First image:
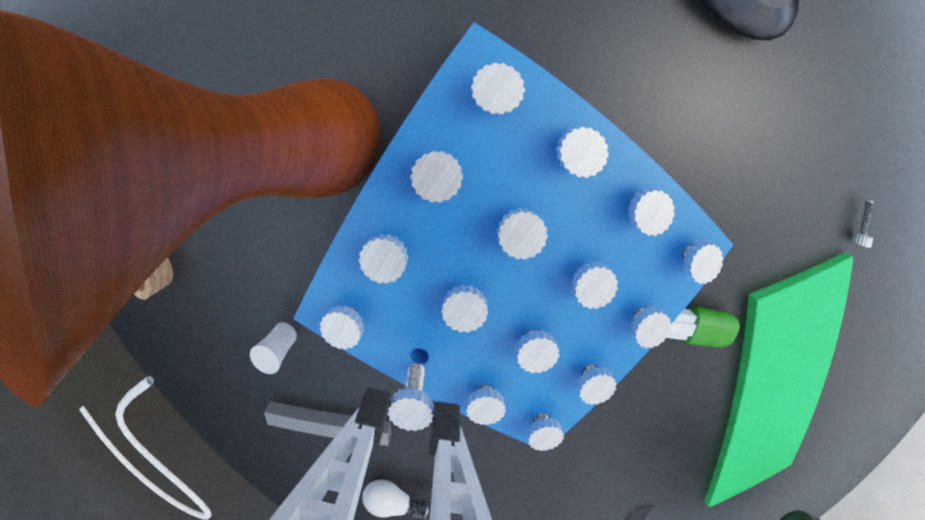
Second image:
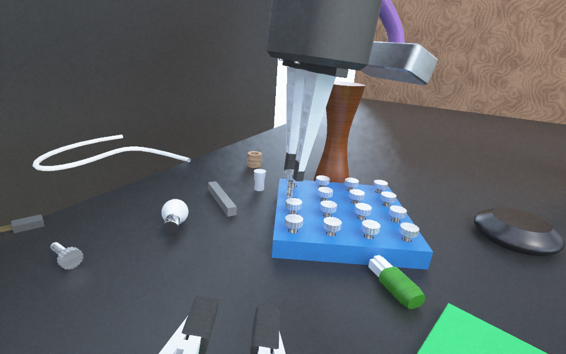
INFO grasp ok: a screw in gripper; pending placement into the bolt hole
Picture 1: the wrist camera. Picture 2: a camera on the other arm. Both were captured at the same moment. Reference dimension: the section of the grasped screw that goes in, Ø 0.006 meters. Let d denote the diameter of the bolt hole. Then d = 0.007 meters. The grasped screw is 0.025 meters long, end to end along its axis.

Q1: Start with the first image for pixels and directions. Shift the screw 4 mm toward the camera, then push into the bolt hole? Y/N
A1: Yes. It's already straight, so go ahead.
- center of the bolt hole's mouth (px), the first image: [419, 356]
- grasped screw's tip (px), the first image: [416, 369]
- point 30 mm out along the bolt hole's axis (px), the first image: [408, 411]
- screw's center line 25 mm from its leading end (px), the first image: [410, 414]
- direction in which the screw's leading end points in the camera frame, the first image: [-0.03, -0.33, 0.94]
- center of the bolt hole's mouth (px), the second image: [293, 198]
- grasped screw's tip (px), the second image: [289, 196]
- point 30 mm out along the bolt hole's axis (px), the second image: [295, 169]
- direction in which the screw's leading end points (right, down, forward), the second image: [-0.10, 0.91, 0.39]
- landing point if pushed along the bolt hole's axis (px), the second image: [288, 198]
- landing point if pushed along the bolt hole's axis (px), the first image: [417, 365]
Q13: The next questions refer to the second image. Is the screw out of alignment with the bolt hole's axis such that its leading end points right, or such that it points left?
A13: left
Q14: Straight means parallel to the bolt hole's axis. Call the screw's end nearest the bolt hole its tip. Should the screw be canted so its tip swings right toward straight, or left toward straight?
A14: Right
